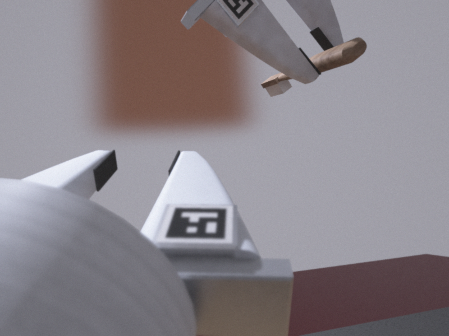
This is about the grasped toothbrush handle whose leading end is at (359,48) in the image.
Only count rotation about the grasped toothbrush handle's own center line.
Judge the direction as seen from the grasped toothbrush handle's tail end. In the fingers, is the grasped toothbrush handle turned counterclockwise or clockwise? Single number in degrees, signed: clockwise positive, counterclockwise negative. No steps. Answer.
-10
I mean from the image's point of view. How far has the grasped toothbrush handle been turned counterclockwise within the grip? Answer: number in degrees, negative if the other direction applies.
-10
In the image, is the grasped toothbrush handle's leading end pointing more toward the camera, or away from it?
Toward
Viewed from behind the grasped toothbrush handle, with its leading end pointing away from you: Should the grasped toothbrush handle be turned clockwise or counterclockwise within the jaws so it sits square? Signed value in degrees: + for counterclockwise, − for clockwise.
-10
